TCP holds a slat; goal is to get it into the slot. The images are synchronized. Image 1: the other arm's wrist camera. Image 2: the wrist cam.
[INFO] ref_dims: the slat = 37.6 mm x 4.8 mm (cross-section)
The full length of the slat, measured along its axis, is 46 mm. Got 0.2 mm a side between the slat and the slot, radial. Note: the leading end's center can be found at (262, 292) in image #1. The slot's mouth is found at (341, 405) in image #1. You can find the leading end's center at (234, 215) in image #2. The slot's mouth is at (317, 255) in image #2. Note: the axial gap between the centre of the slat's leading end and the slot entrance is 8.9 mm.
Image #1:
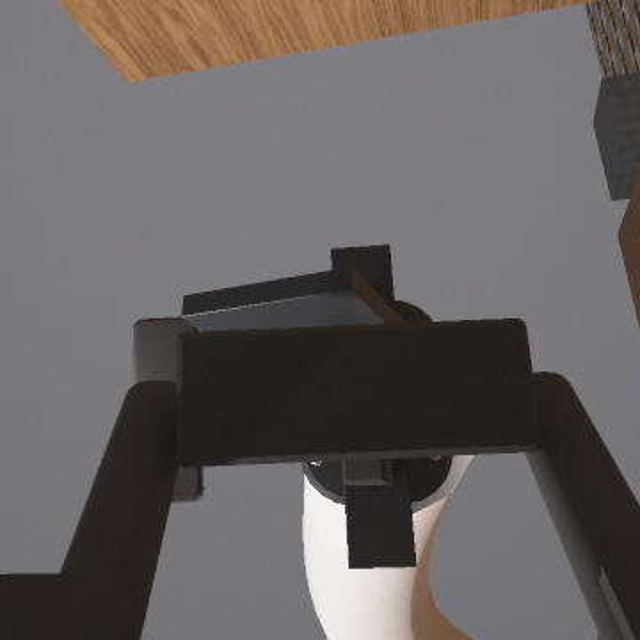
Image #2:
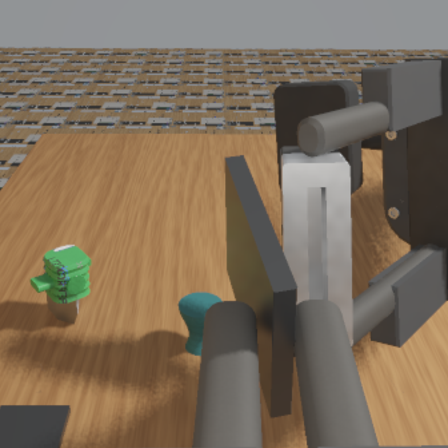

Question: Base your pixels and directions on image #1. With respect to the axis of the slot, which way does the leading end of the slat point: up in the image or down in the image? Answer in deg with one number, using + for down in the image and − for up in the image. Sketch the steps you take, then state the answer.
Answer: Leading end at (262, 292)
10 mm back along its center line: (285, 311)
If it were straight, that would be at (263, 300)
The difference has a component of 11.3 px down in the image
At about 4.91 px/mm, that's 11.3 / 4.91 = 2.3 mm
Its tail end leans asin(2.3 / 10) = 13° that way, so its leading end points up in the image
Final answer: -13
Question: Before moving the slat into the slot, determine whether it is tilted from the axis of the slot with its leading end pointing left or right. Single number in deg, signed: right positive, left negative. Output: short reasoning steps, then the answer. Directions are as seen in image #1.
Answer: Leading end at (262, 292)
10 mm back along its center line: (285, 311)
If it were straight, that would be at (263, 300)
The difference has a component of 21.8 px right
At about 4.86 px/mm, that's 21.8 / 4.86 = 4.5 mm
Its tail end leans asin(4.5 / 10) = 27° that way, so its leading end points left
Final answer: -27
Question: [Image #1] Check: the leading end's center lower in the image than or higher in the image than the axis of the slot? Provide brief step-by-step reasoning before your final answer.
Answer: Leading end at (262, 292), slot at (341, 405)
Gap along the axis ≈ 8.9 mm
Pushed straight in, it lands at (261, 284)
Its miss has a component of 120.7 px up in the image
Scale that way ≈ 5.6 px/mm
Offset = 120.7 / 5.6 = 21.6 mm
Final answer: higher
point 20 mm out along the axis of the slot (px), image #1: (335, 410)
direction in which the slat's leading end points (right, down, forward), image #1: [-0.45, -0.53, -0.72]
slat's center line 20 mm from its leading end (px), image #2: (252, 268)
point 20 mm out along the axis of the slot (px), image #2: (323, 279)
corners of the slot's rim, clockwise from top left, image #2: (307, 187), (326, 187), (328, 324), (309, 324)
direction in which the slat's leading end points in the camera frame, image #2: [-0.20, -0.47, 0.86]
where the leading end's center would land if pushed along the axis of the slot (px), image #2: (236, 207)
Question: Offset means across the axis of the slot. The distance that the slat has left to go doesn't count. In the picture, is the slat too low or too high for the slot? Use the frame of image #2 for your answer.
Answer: It's too high in the picture.
